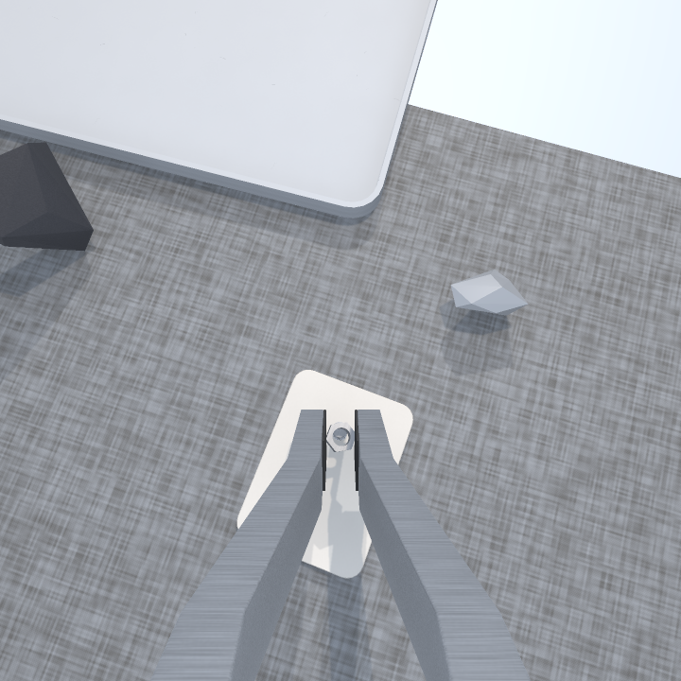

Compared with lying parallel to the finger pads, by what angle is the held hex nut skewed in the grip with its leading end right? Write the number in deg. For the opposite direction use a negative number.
-8
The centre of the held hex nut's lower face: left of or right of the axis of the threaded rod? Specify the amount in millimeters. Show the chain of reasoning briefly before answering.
Leading end at (339, 437), threaded rod at (339, 429)
Gap along the axis ≈ 0.8 mm
Pushed straight on, it lands at (339, 437)
Its miss has a component of 0.2 px left
Scale that way ≈ 2.75 px/mm
Offset = 0.2 / 2.75 = 0.1 mm
Final answer: 0.1 mm left
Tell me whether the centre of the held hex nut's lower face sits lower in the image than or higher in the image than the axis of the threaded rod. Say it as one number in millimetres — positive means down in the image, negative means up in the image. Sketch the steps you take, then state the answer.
Leading end at (339, 437), threaded rod at (339, 429)
Gap along the axis ≈ 0.8 mm
Pushed straight on, it lands at (339, 437)
Its miss has a component of 8.1 px down in the image
Scale that way ≈ 2.78 px/mm
Offset = 8.1 / 2.78 = 2.9 mm
Final answer: 2.9
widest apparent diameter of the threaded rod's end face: 16 px
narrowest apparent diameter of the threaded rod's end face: 16 px
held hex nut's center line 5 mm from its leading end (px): (341, 436)
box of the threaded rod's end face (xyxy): [331, 421, 347, 437]
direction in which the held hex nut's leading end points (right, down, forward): [-0.14, 0.23, 0.96]
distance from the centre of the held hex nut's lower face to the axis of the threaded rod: 2.9 mm
